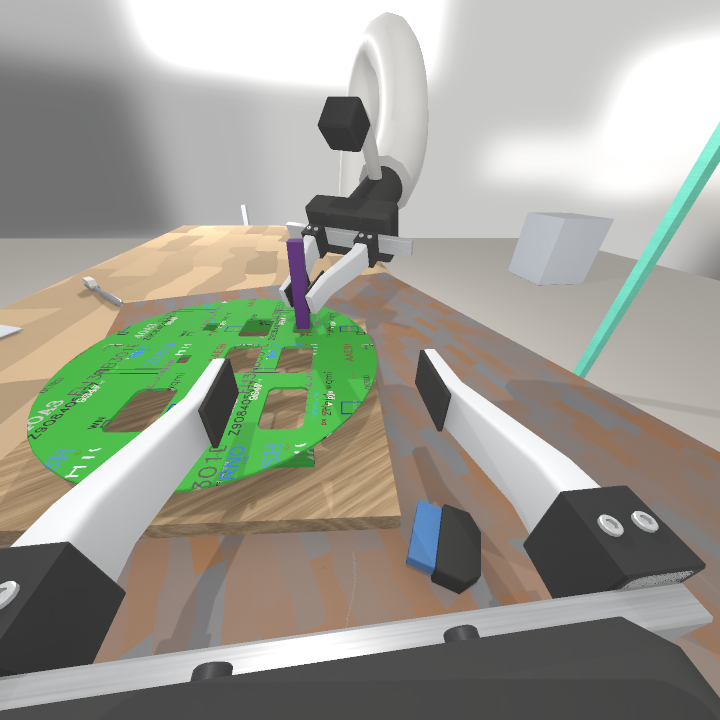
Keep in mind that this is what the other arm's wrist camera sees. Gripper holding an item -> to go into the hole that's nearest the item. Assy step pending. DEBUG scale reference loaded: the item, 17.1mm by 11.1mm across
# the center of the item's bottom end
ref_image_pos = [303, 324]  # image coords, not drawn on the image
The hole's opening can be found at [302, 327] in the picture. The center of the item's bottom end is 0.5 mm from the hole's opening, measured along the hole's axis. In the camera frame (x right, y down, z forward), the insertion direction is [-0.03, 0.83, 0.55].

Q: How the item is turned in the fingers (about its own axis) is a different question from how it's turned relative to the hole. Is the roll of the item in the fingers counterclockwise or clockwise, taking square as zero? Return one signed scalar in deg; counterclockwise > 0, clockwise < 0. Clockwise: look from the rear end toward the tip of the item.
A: 30
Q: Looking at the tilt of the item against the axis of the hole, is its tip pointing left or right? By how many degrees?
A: 1° right
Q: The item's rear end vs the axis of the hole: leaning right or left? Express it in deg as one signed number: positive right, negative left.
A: -1
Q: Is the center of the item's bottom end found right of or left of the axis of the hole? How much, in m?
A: 0.001 m right
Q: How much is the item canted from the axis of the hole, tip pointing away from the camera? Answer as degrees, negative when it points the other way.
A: -2
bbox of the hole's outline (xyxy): [292, 321, 311, 332]
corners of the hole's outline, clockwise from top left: [295, 321], [311, 321], [310, 332], [292, 332]
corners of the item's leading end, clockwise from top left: [298, 321], [310, 320], [309, 329], [296, 329]
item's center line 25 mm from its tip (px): [301, 297]
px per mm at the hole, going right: 1.2
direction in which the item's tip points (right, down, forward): [0.00, 0.85, 0.53]
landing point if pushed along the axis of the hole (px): [303, 325]
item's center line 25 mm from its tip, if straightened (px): [301, 297]
